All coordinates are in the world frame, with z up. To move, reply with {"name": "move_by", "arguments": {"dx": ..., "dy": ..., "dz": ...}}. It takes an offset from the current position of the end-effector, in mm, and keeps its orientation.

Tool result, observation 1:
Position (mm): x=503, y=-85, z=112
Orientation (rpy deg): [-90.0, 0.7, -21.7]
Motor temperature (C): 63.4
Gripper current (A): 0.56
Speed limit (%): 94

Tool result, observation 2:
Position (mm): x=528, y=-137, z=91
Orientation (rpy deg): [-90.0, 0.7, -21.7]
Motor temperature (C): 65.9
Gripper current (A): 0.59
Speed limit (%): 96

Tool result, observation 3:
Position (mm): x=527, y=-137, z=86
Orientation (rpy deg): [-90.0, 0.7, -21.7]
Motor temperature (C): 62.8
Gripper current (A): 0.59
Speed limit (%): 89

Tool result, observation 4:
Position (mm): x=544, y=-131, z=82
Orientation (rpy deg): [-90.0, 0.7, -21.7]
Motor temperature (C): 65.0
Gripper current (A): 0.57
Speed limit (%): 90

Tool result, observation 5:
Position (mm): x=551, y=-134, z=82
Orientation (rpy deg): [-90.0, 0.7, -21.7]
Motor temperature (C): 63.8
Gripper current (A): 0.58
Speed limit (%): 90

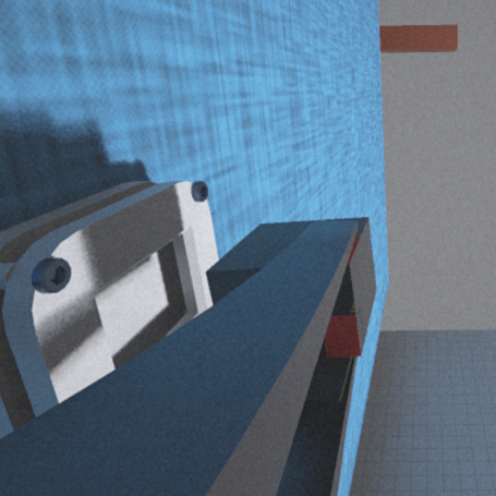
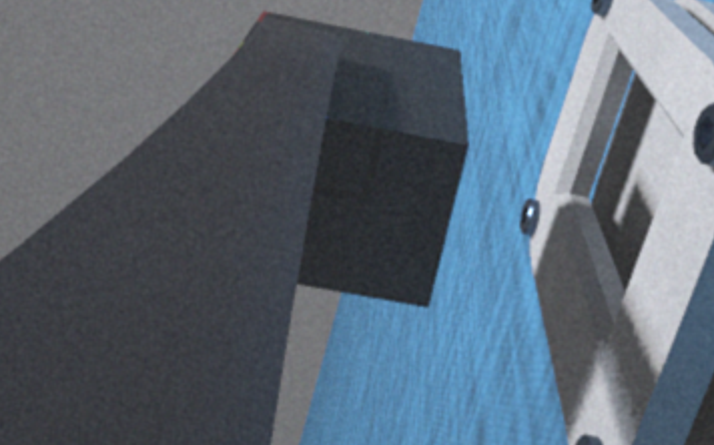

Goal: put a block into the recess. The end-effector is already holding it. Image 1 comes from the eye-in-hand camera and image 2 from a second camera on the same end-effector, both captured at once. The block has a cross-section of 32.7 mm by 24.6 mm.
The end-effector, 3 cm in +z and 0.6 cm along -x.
{"name": "move_by", "arguments": {"dx": -6, "dy": 0, "dz": 30}}
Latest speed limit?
90%
